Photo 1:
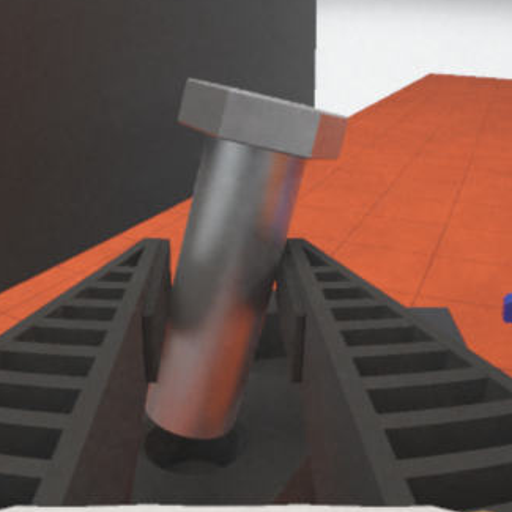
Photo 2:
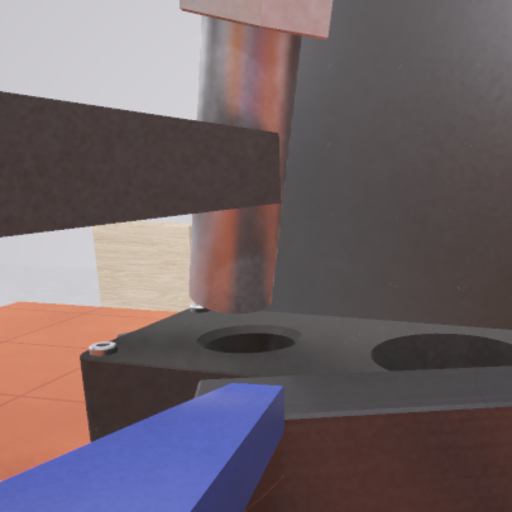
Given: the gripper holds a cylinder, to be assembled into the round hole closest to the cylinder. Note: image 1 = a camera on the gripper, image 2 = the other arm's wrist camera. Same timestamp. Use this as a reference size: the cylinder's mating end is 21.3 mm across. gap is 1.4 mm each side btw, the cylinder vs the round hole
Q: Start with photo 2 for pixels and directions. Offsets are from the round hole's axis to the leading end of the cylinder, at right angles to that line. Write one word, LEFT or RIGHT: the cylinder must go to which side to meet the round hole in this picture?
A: RIGHT
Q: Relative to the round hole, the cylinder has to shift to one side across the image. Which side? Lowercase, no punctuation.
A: right
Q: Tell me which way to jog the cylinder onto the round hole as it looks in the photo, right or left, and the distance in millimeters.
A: Right, 5 millimeters
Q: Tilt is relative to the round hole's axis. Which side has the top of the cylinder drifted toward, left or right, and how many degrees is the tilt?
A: Right, 7°
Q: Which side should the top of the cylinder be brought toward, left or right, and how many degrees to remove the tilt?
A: Left, 7°
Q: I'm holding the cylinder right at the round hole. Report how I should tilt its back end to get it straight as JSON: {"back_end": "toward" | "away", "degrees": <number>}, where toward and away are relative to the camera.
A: {"back_end": "away", "degrees": 13}
